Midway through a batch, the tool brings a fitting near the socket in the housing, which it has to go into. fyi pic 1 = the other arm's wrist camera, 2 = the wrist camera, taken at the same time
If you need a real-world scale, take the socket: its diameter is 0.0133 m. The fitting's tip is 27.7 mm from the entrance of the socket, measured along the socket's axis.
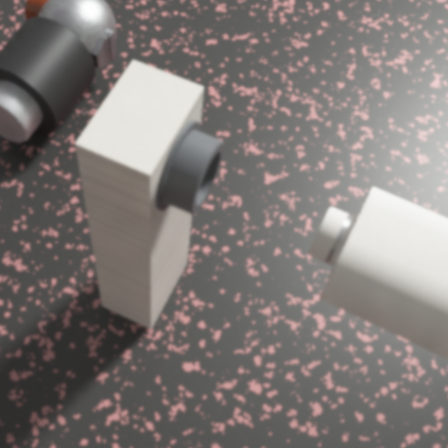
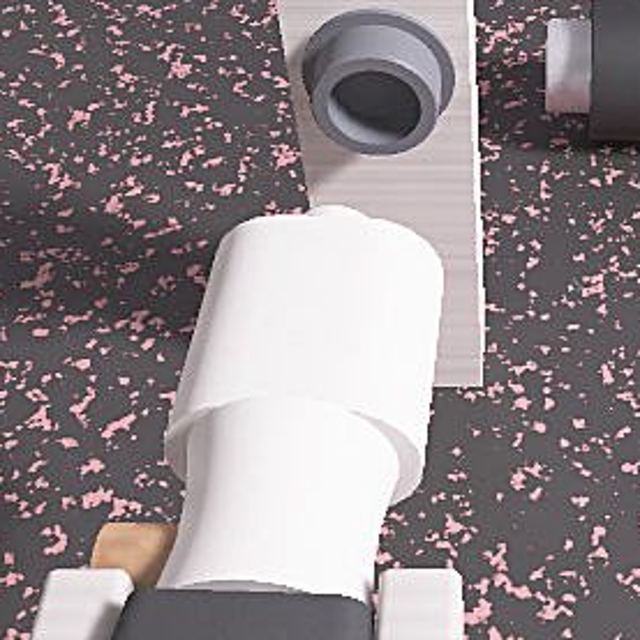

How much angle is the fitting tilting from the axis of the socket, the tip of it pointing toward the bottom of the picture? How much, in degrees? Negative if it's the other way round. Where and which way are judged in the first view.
-2

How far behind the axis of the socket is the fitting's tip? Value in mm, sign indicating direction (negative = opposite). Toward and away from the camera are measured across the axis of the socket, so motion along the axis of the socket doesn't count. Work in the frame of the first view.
-2.4

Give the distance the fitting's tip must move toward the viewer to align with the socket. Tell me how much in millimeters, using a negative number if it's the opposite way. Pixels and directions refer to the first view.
-2.4

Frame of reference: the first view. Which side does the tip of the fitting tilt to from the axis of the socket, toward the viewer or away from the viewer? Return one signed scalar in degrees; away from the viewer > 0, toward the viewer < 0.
1

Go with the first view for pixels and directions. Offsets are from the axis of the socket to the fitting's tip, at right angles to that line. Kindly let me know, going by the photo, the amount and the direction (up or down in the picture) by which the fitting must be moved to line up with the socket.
Up, 1.3 mm
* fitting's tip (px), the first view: (319, 230)
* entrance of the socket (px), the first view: (208, 178)
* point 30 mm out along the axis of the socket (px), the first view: (331, 229)
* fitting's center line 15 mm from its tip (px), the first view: (383, 259)
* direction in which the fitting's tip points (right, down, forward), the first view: [-0.88, -0.43, 0.22]
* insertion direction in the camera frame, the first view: [-0.89, -0.40, 0.20]
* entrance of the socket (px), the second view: (374, 108)
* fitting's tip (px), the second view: (337, 237)
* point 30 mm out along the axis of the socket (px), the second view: (355, 258)
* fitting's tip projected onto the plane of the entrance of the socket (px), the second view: (356, 101)
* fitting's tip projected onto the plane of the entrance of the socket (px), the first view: (204, 183)
